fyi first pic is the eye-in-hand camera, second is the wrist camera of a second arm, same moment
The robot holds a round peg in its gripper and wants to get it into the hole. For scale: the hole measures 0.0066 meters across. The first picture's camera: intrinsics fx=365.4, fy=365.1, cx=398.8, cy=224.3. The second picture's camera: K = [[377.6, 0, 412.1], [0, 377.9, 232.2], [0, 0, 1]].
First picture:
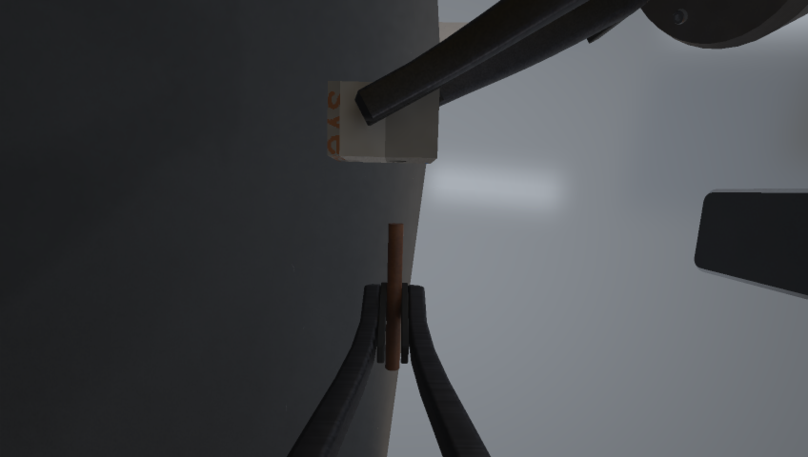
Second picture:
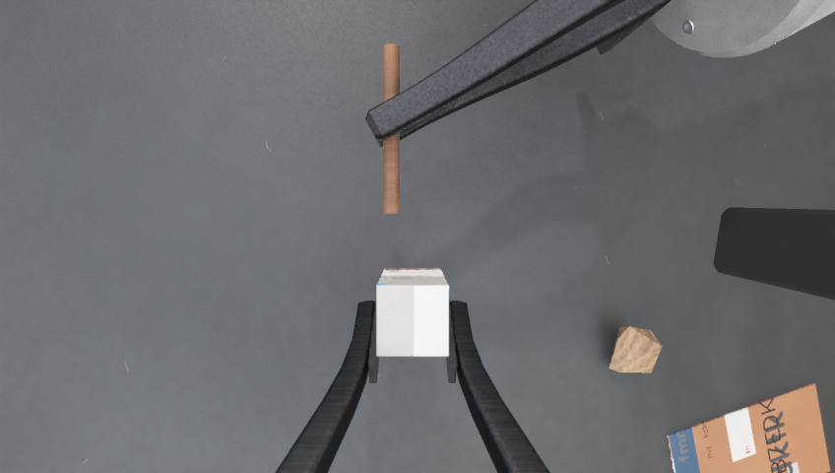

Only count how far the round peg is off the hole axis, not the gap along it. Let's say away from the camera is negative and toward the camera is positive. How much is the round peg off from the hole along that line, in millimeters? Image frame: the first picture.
-4 mm
